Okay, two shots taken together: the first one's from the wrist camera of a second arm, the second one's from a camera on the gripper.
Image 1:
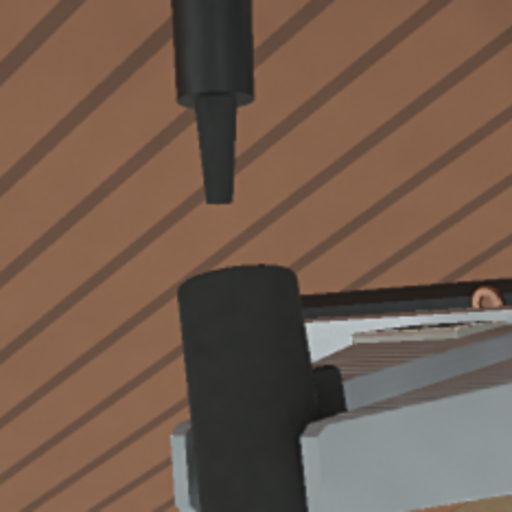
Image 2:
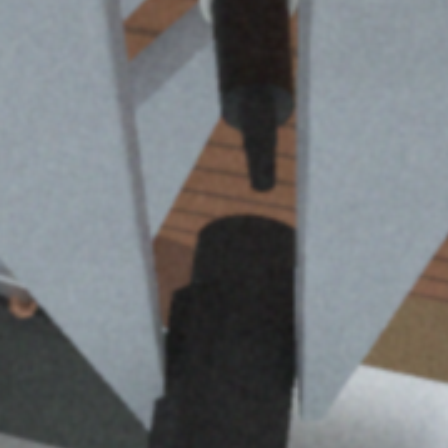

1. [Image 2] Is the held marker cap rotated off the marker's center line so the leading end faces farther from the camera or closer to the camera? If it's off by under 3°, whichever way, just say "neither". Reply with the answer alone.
closer
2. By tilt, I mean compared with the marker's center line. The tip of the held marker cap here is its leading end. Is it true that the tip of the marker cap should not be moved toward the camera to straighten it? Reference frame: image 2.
Yes
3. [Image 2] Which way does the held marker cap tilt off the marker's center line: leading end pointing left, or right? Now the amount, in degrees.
10.2° right
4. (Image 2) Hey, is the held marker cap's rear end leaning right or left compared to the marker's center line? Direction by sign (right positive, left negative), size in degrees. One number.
-10.2
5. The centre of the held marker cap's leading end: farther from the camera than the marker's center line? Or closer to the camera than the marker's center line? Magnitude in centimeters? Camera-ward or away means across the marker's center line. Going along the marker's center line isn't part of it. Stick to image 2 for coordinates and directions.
0.0 cm
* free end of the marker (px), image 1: (219, 202)
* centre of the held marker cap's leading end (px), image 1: (236, 281)
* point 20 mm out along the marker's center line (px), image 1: (228, 429)
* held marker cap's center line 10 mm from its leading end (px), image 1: (252, 395)
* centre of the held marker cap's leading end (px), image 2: (253, 242)
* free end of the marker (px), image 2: (263, 184)
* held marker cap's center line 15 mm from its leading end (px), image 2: (235, 377)
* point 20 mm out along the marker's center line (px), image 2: (275, 351)
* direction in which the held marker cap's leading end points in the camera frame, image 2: [0.15, -0.91, 0.38]
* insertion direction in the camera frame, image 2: [-0.02, -0.88, 0.47]
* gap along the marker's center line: 0.7 cm
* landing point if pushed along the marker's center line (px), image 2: (249, 183)
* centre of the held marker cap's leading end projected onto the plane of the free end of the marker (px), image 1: (233, 201)
